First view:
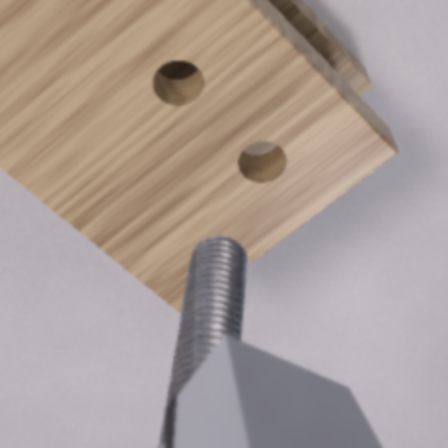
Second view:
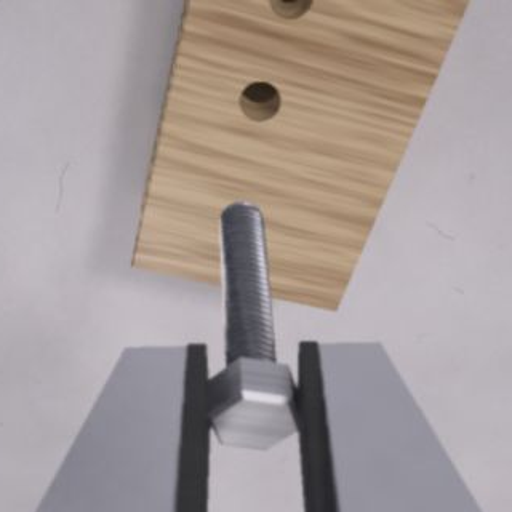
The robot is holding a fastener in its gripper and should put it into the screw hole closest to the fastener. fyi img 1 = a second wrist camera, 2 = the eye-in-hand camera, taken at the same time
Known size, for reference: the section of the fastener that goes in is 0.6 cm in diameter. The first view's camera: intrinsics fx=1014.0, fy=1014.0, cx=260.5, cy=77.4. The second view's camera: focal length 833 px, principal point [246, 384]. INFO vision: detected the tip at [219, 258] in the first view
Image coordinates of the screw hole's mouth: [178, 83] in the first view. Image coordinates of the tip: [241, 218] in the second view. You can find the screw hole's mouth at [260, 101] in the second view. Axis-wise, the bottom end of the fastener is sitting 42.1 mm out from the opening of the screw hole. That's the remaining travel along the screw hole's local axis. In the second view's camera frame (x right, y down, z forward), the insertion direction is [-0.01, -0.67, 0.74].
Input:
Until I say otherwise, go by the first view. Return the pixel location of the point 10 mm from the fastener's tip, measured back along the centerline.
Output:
[211, 321]
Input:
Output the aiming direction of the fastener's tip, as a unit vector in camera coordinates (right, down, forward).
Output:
[0.04, -0.42, 0.91]
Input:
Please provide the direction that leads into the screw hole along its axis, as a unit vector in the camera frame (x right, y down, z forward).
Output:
[-0.09, -0.46, 0.88]
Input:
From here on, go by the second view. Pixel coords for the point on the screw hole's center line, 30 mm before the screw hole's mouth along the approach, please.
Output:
[264, 187]
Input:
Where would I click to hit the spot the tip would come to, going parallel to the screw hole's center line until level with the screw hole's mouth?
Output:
[240, 90]
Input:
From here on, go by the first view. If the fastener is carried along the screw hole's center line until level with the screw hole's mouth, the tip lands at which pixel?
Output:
[203, 71]
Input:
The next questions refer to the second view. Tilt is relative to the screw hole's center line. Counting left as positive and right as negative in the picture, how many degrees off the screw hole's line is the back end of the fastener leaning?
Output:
-2°
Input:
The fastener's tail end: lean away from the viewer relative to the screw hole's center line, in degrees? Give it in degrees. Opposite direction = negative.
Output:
7
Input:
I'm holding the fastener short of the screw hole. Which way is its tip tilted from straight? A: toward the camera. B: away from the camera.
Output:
A
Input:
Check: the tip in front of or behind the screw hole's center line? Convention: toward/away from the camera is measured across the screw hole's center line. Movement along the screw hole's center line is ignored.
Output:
in front
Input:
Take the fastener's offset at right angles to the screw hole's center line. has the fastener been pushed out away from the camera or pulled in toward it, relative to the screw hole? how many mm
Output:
pulled in toward the camera, 2.1 mm
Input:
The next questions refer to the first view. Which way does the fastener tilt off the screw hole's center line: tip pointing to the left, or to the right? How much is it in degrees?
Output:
right, 7°
